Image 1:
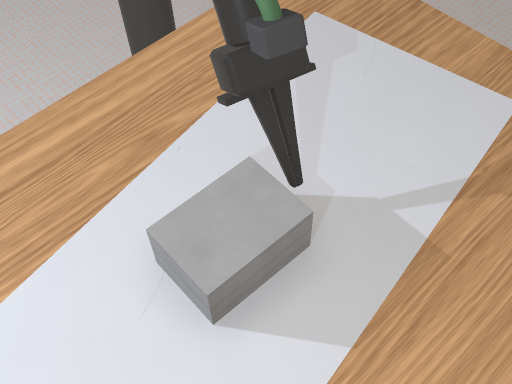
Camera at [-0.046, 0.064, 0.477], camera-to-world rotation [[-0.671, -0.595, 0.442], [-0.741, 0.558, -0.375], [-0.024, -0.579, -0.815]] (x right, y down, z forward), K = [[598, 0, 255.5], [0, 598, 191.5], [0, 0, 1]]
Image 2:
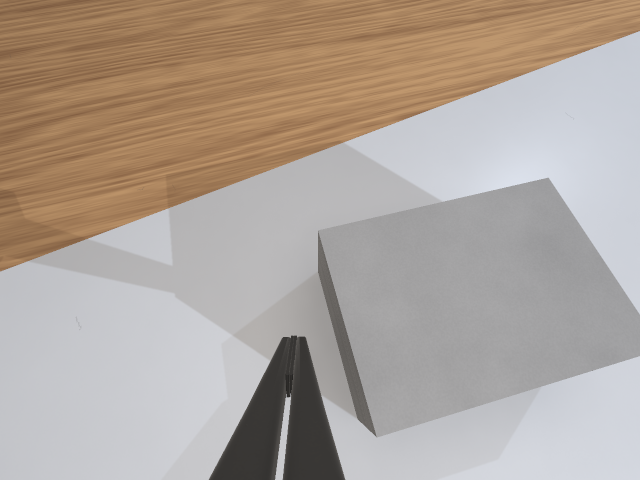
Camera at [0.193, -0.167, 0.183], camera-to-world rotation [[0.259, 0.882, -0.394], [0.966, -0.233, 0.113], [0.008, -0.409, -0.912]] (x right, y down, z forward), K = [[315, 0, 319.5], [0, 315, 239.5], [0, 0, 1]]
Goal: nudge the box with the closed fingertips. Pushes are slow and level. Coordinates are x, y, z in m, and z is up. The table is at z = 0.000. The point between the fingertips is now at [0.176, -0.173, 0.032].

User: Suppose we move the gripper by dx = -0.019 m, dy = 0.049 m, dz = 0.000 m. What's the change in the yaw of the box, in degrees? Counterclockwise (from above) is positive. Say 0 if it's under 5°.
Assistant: -8

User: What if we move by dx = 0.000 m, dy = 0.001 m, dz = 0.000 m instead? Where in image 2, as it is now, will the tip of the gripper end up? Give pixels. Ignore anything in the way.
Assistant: [297, 343]

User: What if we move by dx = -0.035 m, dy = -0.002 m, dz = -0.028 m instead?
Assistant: [280, 289]

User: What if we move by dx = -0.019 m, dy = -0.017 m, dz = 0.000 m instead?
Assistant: [250, 312]

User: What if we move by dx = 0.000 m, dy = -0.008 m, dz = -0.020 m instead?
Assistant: [281, 353]

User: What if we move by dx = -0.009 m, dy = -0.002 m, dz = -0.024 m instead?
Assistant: [290, 332]
